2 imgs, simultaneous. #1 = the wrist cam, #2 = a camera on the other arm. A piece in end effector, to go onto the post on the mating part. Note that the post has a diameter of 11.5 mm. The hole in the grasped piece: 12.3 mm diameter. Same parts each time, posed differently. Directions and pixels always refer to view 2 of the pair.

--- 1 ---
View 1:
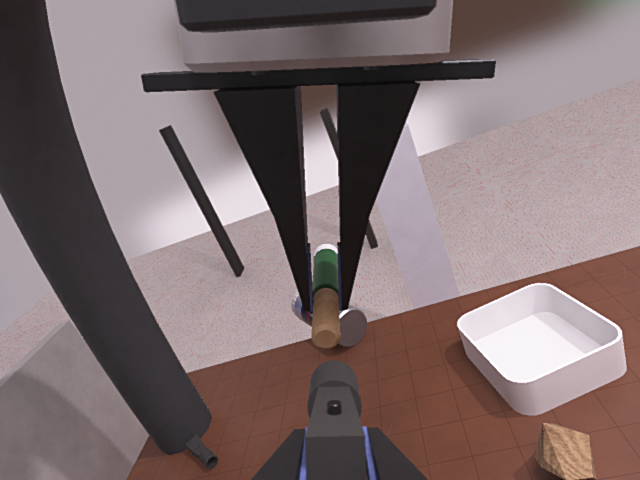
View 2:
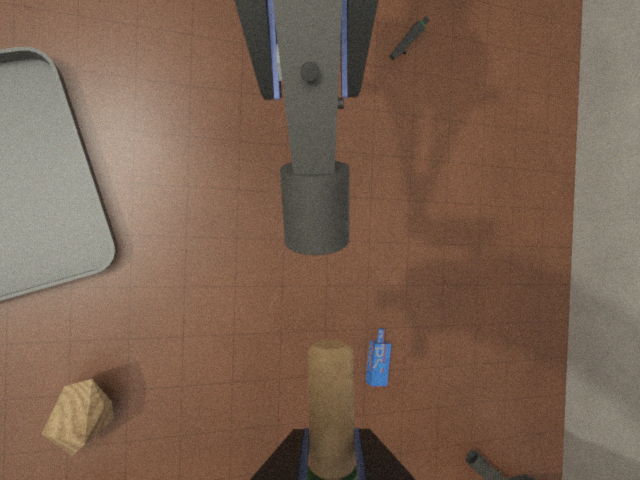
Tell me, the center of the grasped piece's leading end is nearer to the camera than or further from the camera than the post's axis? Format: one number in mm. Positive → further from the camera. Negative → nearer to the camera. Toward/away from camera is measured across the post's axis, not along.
-0.1
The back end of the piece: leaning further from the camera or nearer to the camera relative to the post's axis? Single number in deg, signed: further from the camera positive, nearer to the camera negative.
-20
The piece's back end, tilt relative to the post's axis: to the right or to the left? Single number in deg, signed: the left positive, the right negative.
+1

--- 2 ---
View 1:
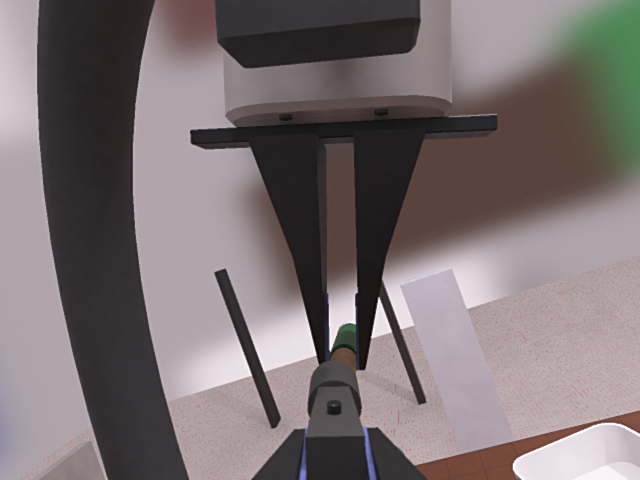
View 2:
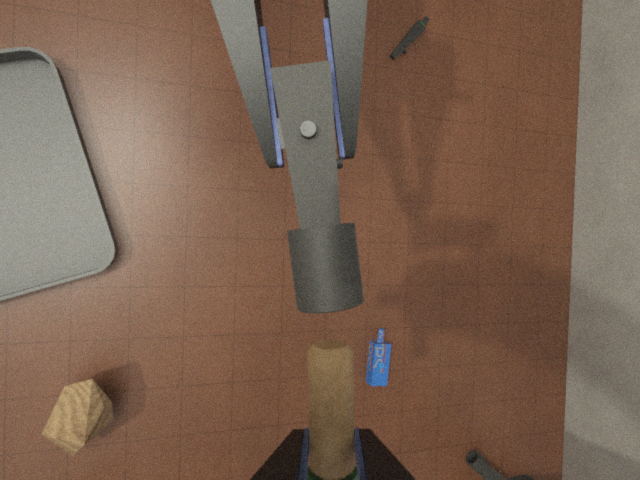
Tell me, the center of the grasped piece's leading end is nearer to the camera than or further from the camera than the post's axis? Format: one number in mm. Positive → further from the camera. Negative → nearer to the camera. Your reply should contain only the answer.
-5.6
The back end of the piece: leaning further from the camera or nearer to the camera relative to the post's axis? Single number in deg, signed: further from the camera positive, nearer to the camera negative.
0
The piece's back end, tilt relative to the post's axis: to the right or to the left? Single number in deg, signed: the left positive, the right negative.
+6

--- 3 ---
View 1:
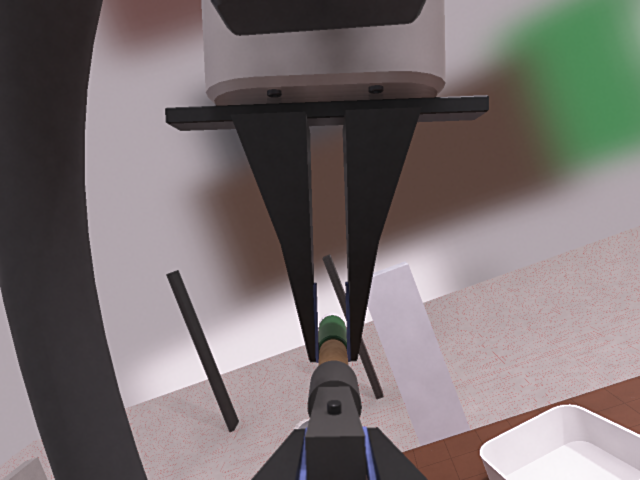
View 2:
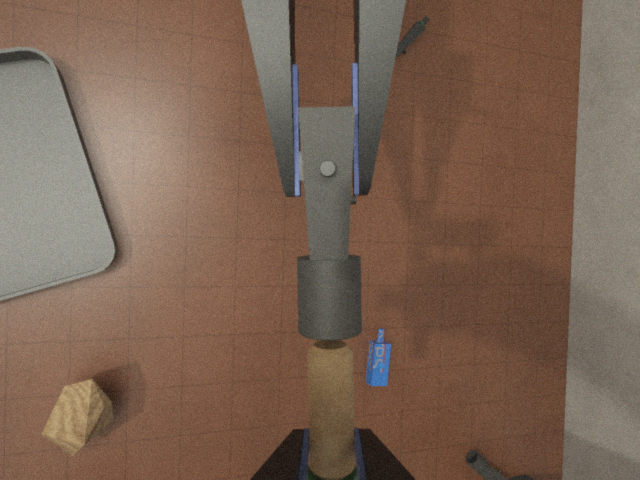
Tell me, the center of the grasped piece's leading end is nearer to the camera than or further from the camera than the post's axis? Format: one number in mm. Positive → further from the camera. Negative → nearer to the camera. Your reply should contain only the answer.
0.0
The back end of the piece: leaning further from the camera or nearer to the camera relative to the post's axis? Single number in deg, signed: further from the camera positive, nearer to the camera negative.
0
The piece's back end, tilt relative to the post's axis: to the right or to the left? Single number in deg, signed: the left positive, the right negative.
0

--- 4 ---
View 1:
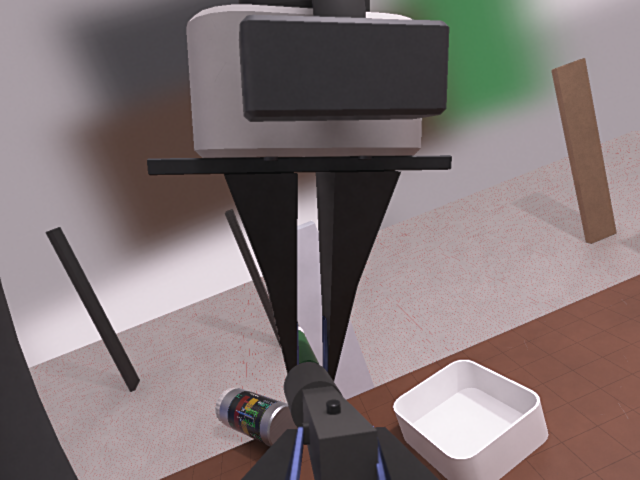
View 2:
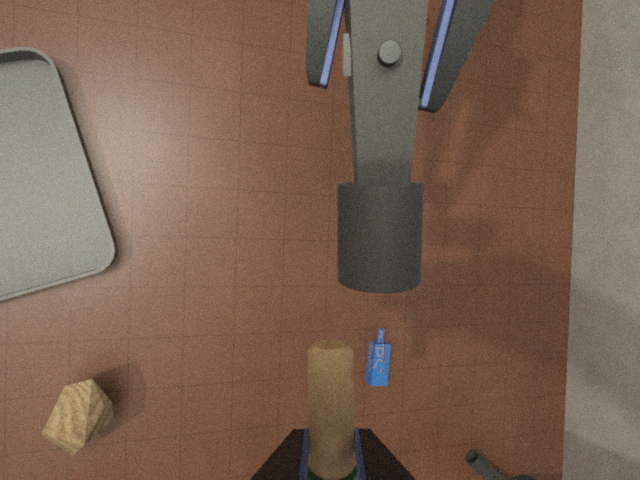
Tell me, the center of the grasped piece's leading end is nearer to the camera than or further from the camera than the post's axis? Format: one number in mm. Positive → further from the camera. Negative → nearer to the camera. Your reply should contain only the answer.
-22.2
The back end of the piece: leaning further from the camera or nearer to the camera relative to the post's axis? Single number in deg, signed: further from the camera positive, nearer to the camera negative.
-7
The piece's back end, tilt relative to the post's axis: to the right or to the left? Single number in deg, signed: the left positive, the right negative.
-1
